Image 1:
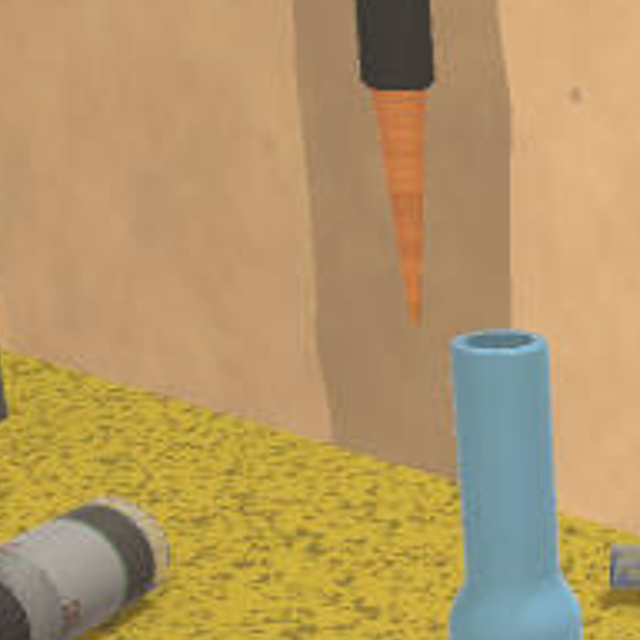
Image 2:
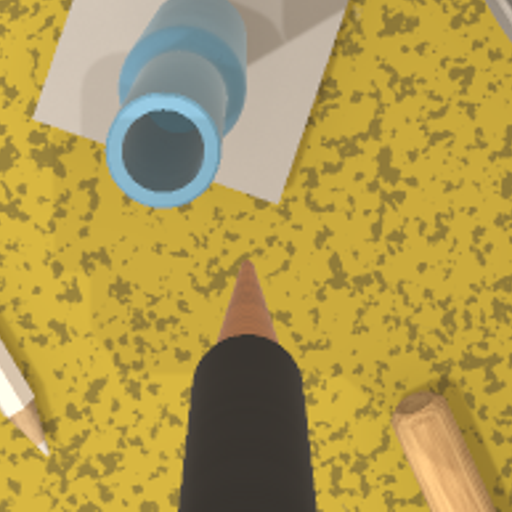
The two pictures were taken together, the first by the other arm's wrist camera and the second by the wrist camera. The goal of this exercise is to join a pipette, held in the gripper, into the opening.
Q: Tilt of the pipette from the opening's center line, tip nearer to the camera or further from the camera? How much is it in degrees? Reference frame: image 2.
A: 0°

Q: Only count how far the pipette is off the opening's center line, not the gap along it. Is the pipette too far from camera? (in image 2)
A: Yes
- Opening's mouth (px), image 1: (499, 340)
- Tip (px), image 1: (415, 322)
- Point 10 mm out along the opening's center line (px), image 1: (495, 274)
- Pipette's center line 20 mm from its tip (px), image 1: (406, 190)
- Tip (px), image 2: (247, 266)
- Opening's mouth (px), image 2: (163, 151)
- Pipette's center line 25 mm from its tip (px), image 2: (247, 345)
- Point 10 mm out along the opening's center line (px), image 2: (157, 170)
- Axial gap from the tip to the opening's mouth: 0.2 mm
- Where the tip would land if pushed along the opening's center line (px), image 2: (247, 266)
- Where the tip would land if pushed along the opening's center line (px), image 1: (415, 323)

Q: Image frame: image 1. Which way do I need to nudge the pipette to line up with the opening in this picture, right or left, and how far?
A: Right, 11.8 mm
